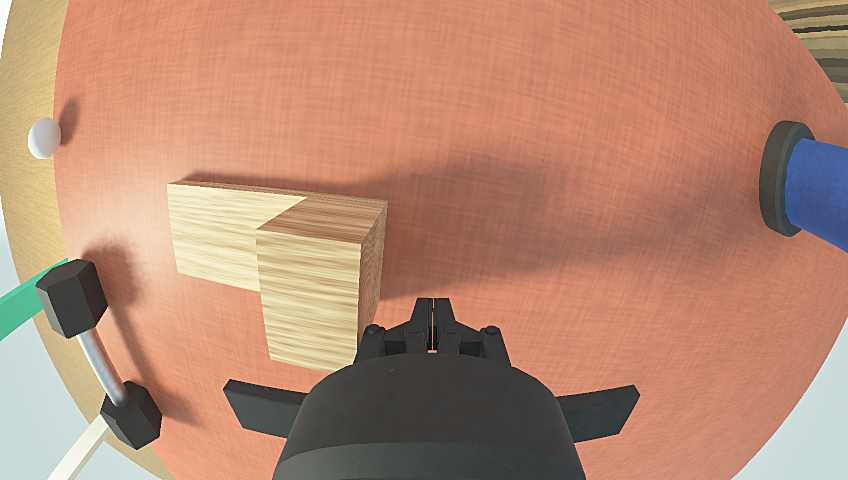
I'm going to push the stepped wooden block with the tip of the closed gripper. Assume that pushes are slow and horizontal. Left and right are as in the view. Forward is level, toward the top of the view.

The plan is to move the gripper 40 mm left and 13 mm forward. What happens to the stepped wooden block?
It slides along with almost no turn.

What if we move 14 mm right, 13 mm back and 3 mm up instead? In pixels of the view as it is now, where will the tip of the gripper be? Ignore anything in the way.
[463, 336]

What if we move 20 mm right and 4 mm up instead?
[478, 315]

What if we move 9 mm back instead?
[432, 326]
